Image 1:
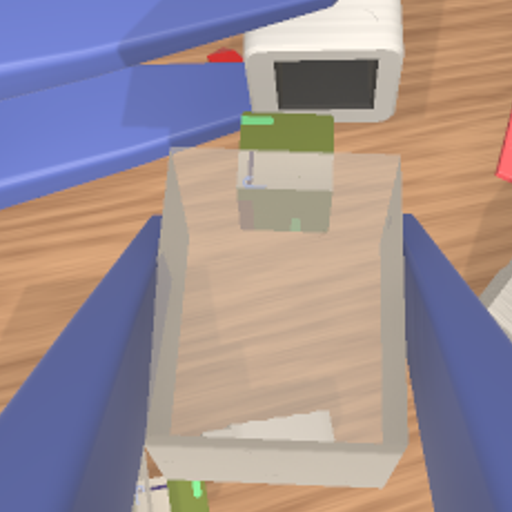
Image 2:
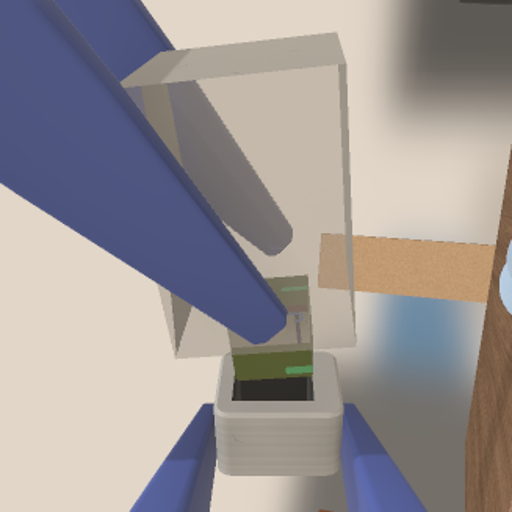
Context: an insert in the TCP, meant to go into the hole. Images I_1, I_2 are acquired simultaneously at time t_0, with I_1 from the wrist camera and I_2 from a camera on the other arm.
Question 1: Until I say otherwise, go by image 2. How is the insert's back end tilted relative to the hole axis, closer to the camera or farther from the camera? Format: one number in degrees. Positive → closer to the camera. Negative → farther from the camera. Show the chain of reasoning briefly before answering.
Tip at [276, 358]
50 mm back along its center line: [253, 178]
If it were straight, that would be at [275, 175]
The difference has a component of 1.9 px closer to the camera
At about 1.15 px/mm, that's 1.9 / 1.15 = 1.7 mm
Its back end leans asin(1.7 / 50) = 2° that way, so its tip points farther from the camera
=> 2

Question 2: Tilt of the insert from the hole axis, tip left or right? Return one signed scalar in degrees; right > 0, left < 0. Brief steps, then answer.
Tip at [276, 358]
50 mm back along its center line: [253, 178]
If it were straight, that would be at [275, 175]
The difference has a component of 22.0 px left
At about 4.28 px/mm, that's 22.0 / 4.28 = 5.1 mm
Its back end leans asin(5.1 / 50) = 6° that way, so its tip points right
=> 6

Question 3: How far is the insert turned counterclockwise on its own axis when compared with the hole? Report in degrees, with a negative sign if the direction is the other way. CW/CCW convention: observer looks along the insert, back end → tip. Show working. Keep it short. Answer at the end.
Across its tip, its midline runs from [241, 360] to [311, 356]
Matched to the hole, that would run from [241, 361] to [311, 355]
So it's rolled about 2° clockwise
=> -2

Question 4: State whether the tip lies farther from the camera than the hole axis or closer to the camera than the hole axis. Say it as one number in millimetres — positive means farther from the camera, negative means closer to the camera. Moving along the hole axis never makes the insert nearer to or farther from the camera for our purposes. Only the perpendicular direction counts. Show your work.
Image 2: tip at [276, 358], hole at [273, 378]
Image 1: tip at [287, 136], hole at [325, 86]
Let g be the gap along the axis, d the offset away from image 2's camera, and s the offset to the right in image 2
s ≈ 0.9 mm
In image 2 it looks 5.7 mm out along the axis: 0.84 g + 0.54 d = 5.7
In image 1 it looks -9.2 mm across the axis (right is positive): 1.0 d = -9.2
Solving: g = 12.7 mm, d = -9.2 mm
=> -9.2
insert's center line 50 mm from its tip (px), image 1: [278, 340]
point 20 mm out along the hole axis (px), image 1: [327, 162]
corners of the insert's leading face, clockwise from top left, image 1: [244, 111], [331, 114], [327, 159], [247, 156]
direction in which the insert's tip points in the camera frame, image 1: [0.04, -0.89, 0.46]
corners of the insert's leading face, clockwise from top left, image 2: [244, 342], [311, 338], [311, 376], [238, 380]
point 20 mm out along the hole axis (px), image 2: [272, 319]
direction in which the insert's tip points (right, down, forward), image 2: [0.10, 0.80, 0.58]
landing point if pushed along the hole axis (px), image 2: [276, 395]
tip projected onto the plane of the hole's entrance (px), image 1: [287, 88]
